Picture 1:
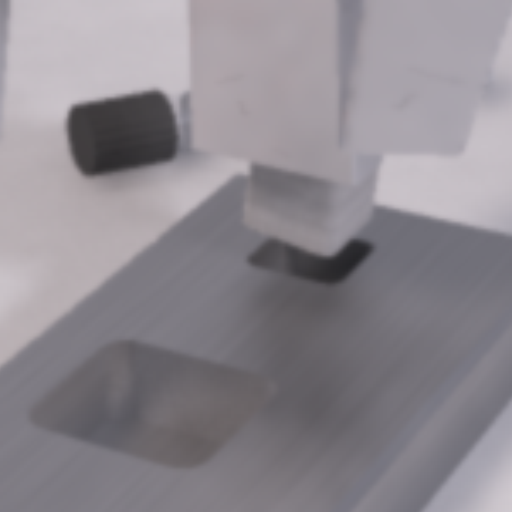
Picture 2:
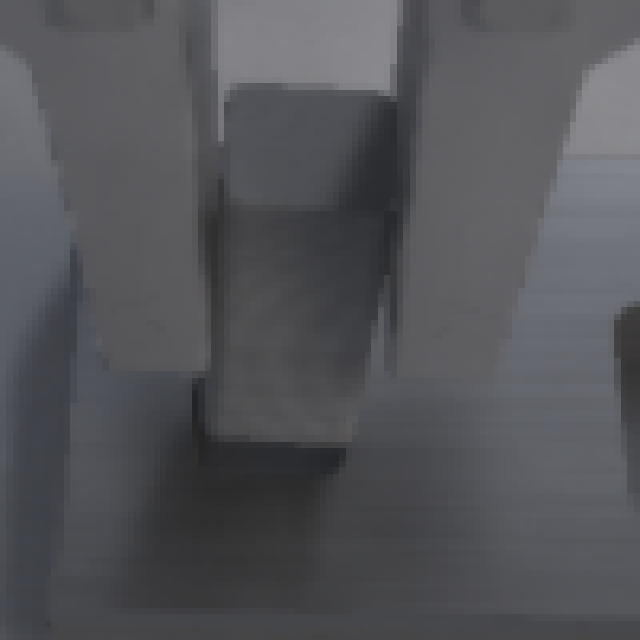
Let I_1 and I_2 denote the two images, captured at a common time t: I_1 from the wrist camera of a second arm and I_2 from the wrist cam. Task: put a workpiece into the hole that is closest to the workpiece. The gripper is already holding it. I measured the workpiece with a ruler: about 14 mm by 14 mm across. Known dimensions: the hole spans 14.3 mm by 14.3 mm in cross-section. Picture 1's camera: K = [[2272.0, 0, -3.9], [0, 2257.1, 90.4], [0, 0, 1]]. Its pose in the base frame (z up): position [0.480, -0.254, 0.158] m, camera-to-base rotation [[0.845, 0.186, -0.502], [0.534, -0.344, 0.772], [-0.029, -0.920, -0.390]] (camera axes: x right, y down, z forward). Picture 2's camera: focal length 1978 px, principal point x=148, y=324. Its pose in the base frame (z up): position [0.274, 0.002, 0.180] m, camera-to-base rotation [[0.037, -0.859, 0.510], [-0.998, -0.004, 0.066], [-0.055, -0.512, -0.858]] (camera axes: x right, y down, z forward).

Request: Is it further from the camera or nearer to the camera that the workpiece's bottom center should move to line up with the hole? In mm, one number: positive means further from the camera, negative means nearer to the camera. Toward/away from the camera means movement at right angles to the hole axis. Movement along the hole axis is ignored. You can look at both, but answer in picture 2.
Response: 0
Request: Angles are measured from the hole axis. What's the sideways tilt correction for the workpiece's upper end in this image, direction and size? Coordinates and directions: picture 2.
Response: Left, 5°
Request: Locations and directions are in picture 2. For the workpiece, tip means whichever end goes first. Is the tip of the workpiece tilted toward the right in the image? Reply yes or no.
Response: no
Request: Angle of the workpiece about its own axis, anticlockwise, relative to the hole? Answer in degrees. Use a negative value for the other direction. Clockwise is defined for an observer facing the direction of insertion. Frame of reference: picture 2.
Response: -1
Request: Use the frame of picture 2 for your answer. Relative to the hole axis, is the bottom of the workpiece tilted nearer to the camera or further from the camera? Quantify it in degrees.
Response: 8° nearer
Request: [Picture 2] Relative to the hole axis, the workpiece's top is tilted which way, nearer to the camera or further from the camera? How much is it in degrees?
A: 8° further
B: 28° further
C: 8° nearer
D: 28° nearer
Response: A
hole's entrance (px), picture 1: x=311, y=253
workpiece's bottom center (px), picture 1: x=307, y=219
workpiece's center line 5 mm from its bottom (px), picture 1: x=311, y=188
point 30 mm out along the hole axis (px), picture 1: x=316, y=53
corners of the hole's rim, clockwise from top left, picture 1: x=241, y=263, x=286, y=222, x=380, y=244, x=337, y=286
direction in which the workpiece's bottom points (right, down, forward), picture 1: [-0.04, 0.86, 0.52]
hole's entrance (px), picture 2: x=268, y=408
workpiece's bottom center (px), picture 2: x=279, y=381
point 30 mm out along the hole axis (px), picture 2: x=266, y=235
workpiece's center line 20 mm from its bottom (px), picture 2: x=298, y=240
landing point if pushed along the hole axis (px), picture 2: x=278, y=411
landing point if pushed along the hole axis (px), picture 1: x=306, y=256
